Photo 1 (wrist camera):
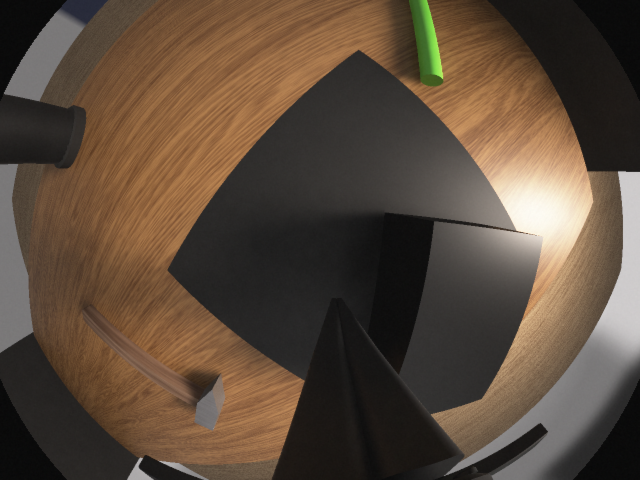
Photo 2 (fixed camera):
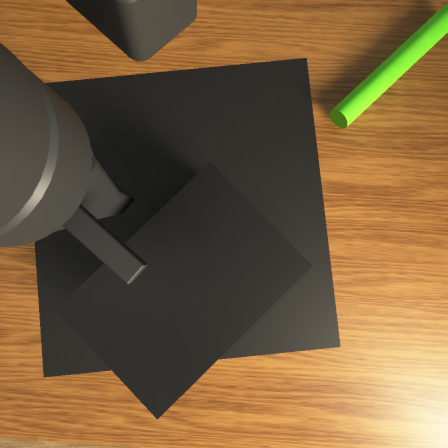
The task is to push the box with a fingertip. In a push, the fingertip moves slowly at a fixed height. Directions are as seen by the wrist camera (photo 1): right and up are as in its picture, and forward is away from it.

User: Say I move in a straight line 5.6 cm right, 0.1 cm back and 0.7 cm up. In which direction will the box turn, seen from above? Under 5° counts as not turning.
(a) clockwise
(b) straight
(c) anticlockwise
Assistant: a

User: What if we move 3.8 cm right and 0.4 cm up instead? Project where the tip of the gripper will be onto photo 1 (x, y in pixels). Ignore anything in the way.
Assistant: (391, 299)

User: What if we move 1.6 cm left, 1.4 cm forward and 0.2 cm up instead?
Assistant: (312, 299)
